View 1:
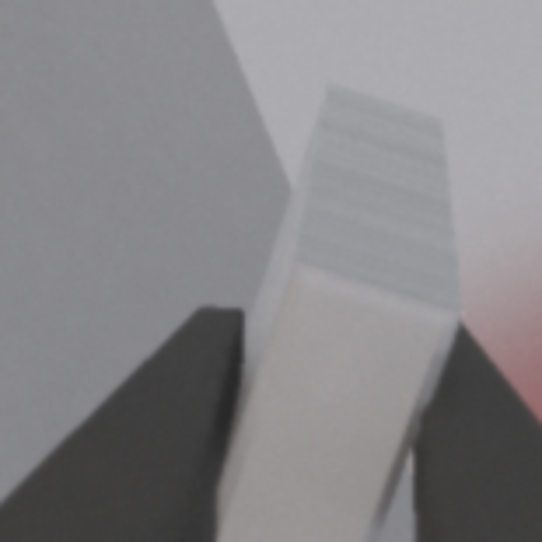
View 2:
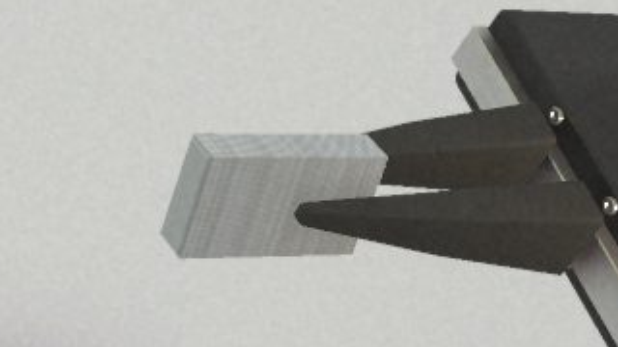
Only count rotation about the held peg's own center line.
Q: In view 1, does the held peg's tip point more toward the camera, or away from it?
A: away

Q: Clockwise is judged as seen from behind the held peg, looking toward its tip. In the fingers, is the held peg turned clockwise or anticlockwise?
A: clockwise

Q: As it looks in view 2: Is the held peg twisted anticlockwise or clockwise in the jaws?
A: anticlockwise

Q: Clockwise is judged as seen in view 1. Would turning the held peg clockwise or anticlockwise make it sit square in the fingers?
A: anticlockwise
